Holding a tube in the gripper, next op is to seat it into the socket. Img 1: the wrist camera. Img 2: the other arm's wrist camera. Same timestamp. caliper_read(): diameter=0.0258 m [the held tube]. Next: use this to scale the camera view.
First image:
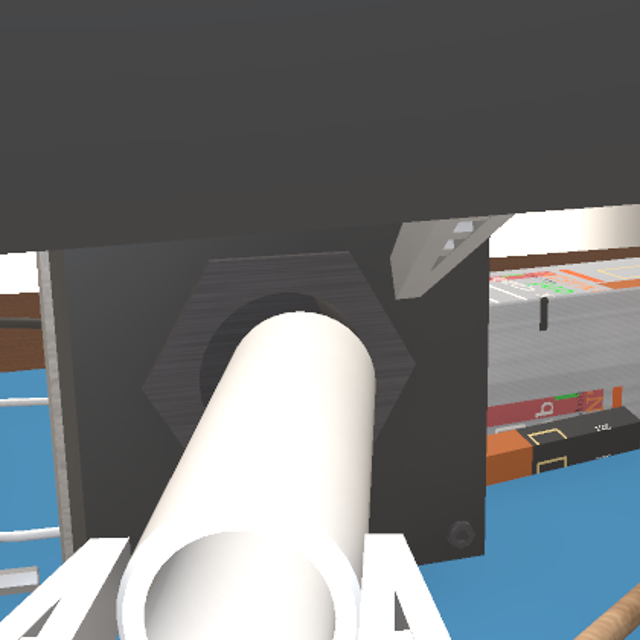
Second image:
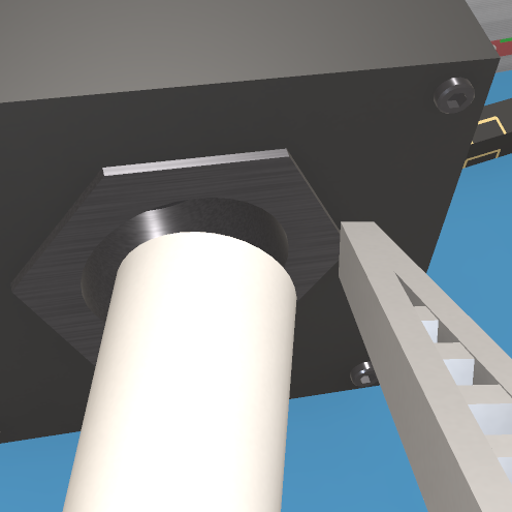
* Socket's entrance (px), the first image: x=285, y=376
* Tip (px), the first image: x=302, y=383
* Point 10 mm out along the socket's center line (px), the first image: x=300, y=391
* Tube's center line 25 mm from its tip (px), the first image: x=291, y=424
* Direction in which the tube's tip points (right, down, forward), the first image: [-0.05, -0.27, 0.96]
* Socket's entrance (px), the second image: x=186, y=270
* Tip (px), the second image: x=205, y=294
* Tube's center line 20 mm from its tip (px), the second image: x=187, y=415
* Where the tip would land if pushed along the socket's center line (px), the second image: x=198, y=269
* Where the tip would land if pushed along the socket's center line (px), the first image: x=295, y=377
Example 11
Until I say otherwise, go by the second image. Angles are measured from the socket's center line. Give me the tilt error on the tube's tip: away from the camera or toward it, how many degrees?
Away from the camera, 6°
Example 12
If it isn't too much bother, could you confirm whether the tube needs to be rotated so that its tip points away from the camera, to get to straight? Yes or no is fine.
No
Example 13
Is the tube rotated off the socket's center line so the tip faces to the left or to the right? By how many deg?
19° right
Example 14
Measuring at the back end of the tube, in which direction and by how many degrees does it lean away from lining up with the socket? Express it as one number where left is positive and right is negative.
+19°
